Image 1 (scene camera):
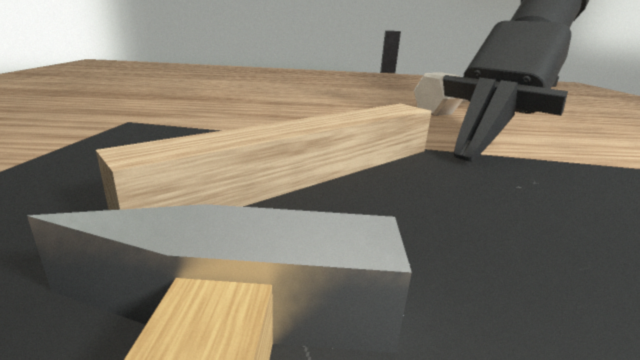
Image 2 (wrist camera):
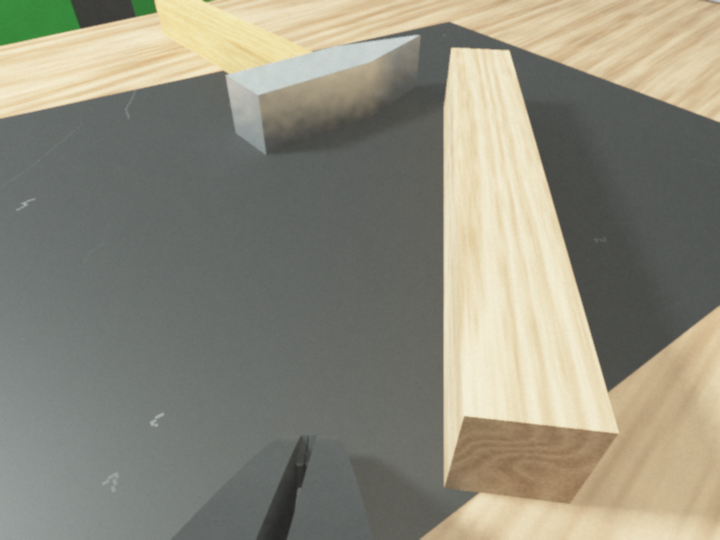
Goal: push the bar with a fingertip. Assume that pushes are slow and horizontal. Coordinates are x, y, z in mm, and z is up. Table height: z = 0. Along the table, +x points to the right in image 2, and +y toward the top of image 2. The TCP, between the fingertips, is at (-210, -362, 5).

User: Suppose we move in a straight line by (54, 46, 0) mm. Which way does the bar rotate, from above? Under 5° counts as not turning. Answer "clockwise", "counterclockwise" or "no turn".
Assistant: counterclockwise

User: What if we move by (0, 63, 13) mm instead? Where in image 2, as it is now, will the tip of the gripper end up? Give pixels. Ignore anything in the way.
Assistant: (322, 237)

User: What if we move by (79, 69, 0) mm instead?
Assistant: (556, 256)

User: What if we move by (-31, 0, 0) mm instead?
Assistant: (180, 445)

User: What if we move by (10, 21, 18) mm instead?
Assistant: (352, 327)

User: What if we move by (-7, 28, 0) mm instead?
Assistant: (293, 353)

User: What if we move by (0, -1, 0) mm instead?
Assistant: (309, 448)
